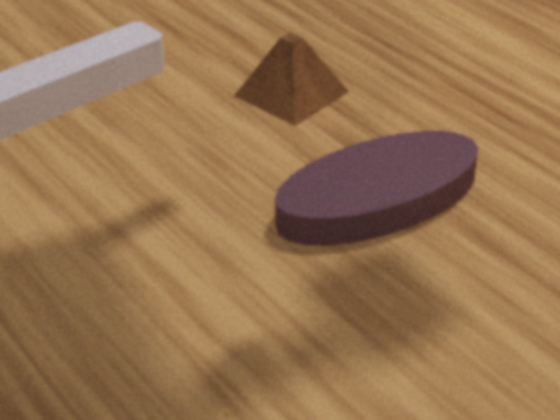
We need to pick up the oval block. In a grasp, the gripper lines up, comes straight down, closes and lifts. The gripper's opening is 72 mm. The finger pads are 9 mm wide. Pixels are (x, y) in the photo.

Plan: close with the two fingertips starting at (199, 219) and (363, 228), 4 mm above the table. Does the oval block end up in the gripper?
No.
